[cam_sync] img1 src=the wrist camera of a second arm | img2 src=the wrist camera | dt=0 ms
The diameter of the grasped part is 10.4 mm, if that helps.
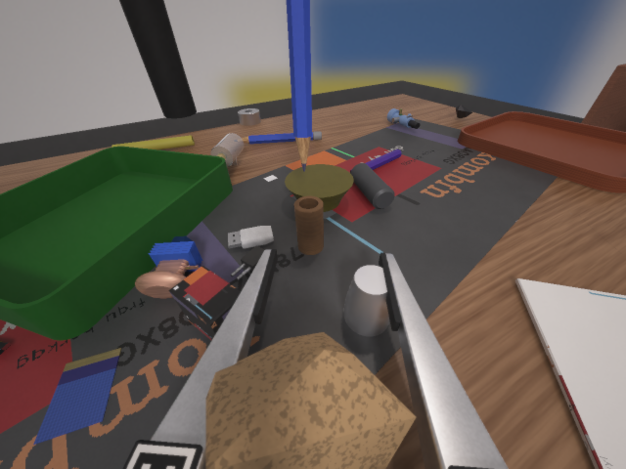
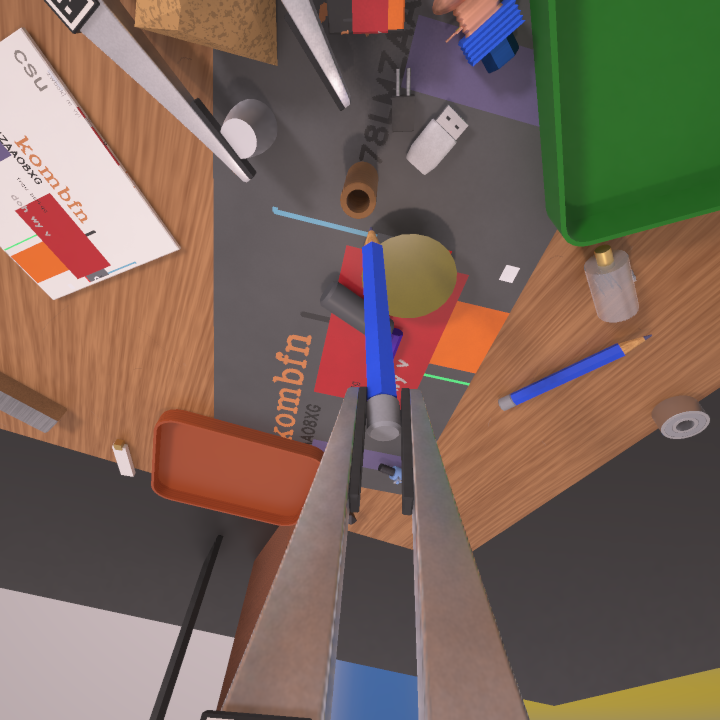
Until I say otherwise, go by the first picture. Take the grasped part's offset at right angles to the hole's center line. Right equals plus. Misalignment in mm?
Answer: -1.6 mm

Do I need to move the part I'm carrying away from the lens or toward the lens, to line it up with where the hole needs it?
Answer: I need to move it toward the lens.

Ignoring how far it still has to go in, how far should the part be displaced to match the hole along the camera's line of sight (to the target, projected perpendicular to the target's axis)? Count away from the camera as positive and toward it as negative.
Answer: -9.5 mm

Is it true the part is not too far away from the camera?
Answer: No

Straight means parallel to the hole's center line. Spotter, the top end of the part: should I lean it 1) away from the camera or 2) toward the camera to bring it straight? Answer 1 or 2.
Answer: 2

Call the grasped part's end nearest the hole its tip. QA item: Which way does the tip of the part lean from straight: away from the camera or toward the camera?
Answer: The tip leans 9° toward the camera.
